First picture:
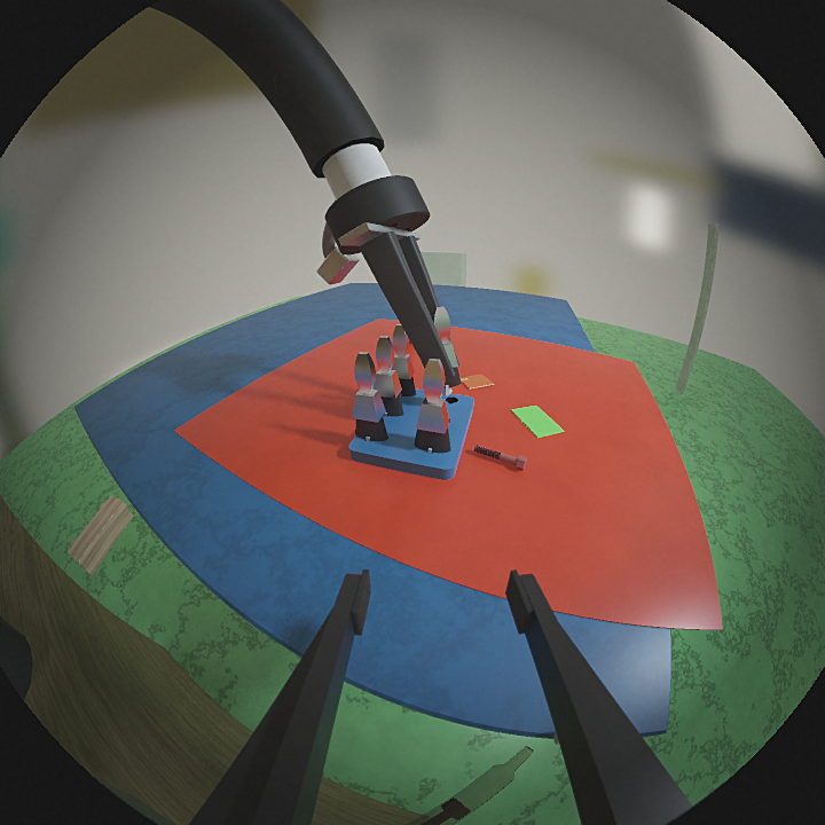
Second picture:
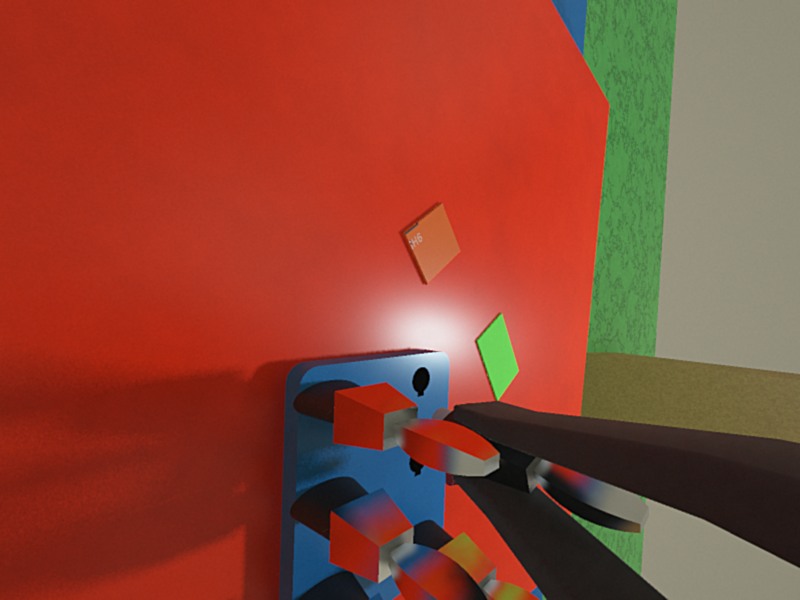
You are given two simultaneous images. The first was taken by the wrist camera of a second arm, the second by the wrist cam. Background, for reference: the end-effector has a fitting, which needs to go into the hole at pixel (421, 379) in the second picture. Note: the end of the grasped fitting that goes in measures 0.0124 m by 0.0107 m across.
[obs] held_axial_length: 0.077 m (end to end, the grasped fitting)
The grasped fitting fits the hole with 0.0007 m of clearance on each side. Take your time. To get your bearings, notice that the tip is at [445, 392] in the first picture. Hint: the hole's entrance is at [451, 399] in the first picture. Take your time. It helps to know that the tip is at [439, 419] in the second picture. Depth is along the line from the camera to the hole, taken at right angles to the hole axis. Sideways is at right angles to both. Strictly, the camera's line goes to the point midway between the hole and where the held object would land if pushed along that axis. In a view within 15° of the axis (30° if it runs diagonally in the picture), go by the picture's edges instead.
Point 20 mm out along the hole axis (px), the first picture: [452, 380]
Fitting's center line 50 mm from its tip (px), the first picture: [442, 339]
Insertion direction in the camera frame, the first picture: [0.02, 0.85, 0.53]
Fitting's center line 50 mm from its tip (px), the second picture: [548, 472]
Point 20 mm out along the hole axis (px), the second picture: [455, 388]
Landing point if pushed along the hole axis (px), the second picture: [414, 410]
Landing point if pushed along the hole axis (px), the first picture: [445, 406]

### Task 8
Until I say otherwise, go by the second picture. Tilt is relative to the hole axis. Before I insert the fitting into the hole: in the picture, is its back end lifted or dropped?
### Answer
Dropped

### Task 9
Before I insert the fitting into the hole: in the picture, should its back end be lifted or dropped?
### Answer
Lifted

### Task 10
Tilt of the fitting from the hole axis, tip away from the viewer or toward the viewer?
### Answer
Away

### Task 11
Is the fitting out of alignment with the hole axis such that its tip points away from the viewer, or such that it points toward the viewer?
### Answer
Away

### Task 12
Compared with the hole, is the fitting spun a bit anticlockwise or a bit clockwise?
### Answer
anticlockwise

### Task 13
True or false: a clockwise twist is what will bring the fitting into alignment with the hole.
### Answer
True
